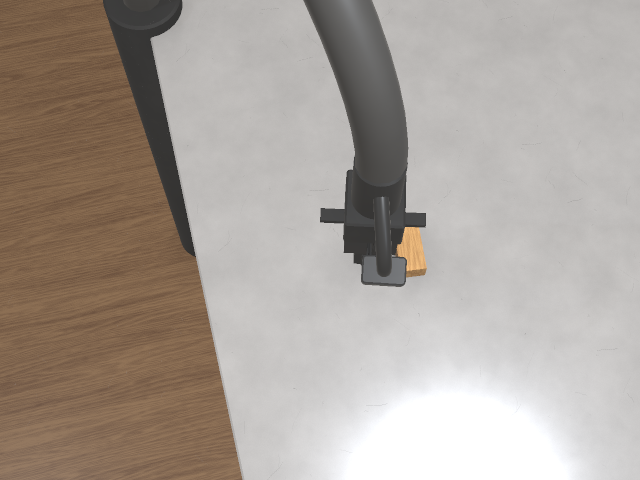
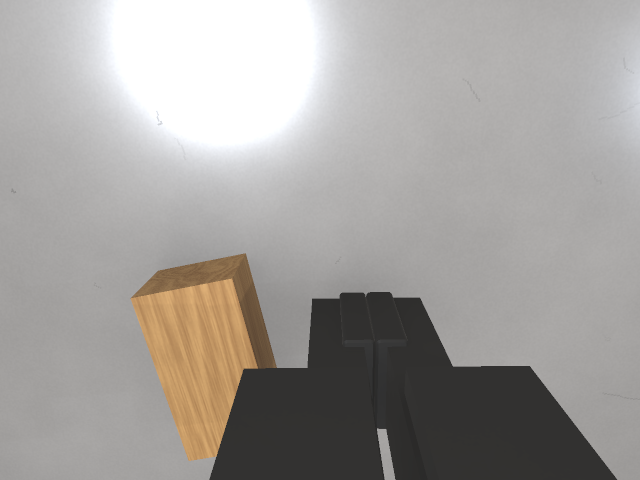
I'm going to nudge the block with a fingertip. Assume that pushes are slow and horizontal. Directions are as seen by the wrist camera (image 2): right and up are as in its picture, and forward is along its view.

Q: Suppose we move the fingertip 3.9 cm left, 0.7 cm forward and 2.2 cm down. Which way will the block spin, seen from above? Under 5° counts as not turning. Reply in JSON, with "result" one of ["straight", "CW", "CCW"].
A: {"result": "CW"}

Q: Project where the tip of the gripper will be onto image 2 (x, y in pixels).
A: (232, 398)

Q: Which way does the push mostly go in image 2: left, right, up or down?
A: left

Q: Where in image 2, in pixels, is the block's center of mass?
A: (217, 356)
